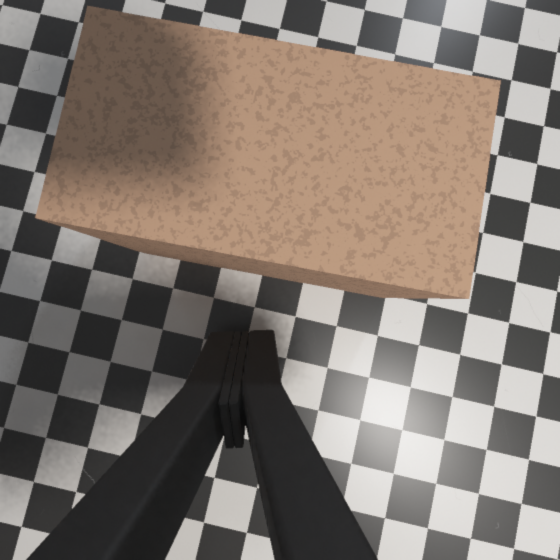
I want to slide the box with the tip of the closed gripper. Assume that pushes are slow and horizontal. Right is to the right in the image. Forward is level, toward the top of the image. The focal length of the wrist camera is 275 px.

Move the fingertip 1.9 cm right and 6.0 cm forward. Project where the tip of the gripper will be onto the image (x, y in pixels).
(293, 193)

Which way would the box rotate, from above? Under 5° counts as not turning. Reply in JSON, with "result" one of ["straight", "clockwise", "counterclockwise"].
{"result": "counterclockwise"}
